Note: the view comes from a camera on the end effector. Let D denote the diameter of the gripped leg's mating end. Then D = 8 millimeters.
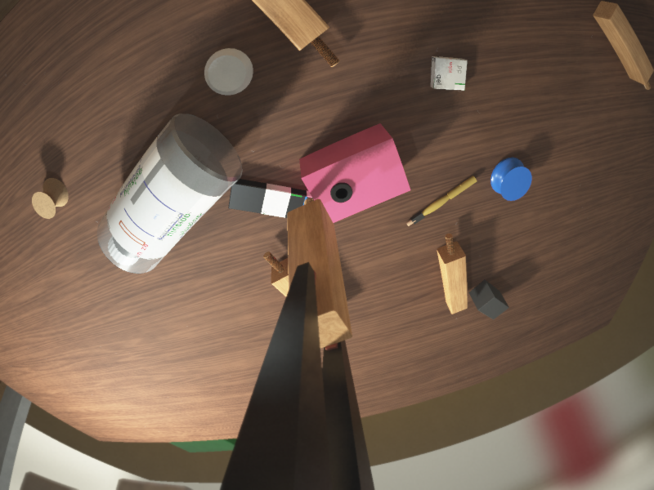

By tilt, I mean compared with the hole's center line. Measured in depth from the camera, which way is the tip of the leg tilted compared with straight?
Away from the camera
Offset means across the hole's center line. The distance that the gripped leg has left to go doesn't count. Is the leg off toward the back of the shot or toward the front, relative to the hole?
Toward the back
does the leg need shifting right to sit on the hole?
yes
